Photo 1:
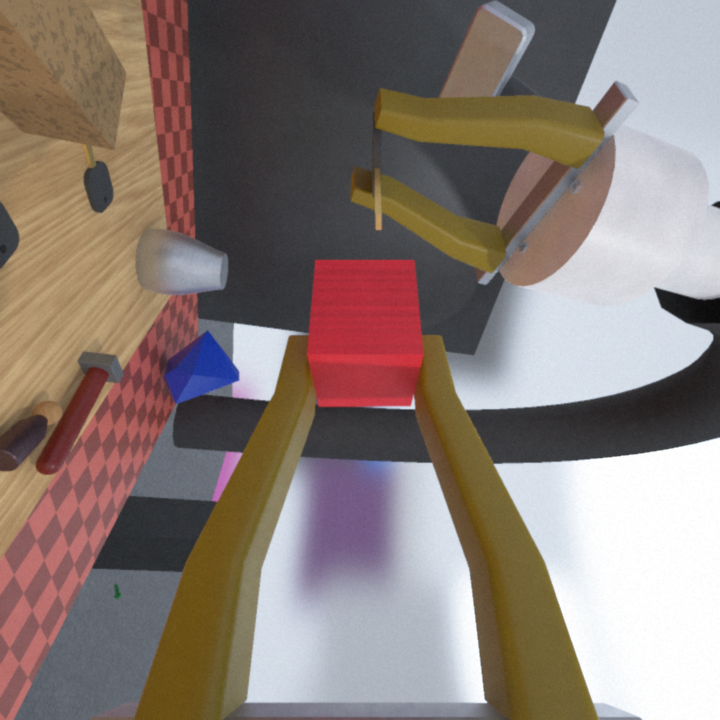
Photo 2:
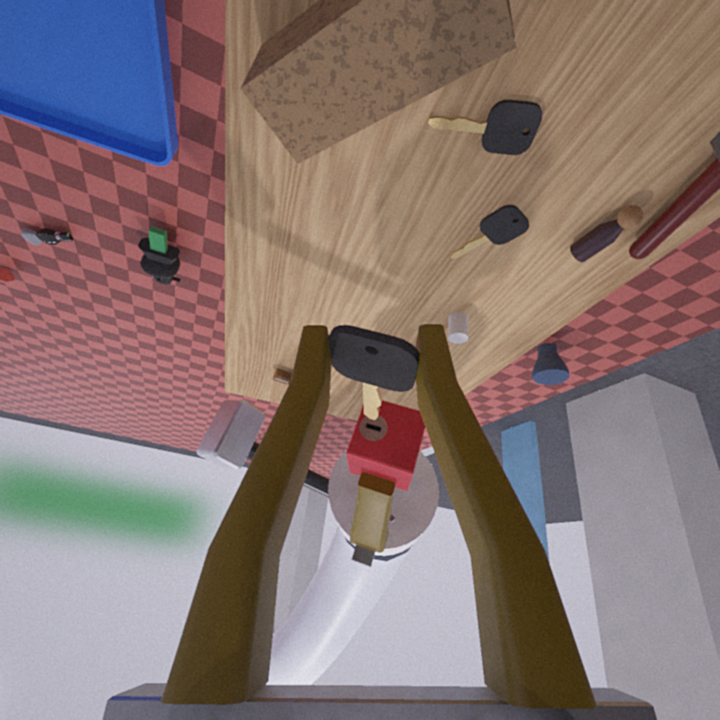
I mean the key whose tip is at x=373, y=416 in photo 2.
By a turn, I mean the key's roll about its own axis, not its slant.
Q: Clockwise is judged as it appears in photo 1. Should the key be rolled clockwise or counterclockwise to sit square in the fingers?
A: clockwise
